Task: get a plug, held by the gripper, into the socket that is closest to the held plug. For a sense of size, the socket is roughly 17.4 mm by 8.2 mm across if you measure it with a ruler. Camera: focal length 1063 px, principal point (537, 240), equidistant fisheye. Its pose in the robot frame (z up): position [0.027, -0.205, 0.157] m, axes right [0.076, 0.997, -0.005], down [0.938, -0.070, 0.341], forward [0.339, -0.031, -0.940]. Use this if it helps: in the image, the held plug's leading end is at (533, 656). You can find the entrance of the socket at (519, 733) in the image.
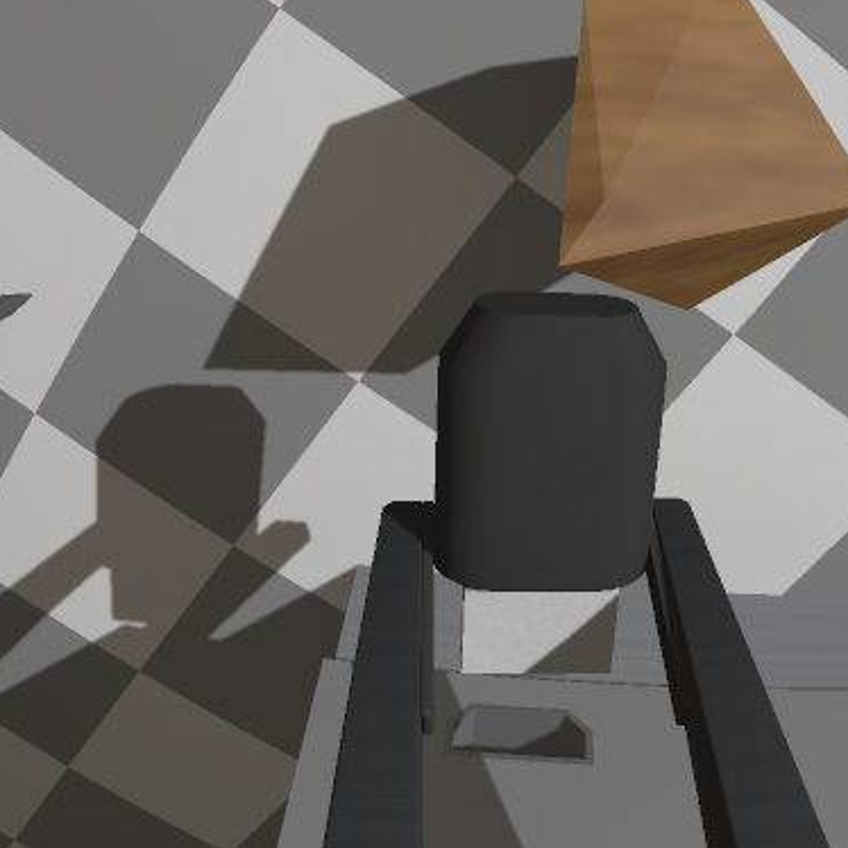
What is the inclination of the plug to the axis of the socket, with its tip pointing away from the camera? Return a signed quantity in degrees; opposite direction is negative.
-8
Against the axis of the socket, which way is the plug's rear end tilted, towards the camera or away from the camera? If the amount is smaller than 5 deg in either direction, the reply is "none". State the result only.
away
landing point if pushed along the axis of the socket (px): (519, 760)
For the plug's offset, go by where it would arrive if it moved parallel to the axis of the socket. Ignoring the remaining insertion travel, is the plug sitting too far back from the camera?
No.
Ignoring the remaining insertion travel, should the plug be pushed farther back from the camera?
Yes.
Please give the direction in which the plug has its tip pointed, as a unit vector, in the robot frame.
[0.98, -0.13, 0.14]
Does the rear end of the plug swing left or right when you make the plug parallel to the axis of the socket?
right
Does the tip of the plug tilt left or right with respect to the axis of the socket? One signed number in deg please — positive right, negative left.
3
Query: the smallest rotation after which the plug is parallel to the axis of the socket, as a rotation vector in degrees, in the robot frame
[1, 8, -2]
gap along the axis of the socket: 18.7 mm
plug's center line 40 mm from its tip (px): (555, 335)
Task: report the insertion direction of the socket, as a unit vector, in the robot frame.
[0.98, -0.17, 0.00]
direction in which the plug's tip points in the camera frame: [-0.06, 0.98, 0.21]
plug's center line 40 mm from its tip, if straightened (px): (572, 356)
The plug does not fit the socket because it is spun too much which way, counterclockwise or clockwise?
counterclockwise
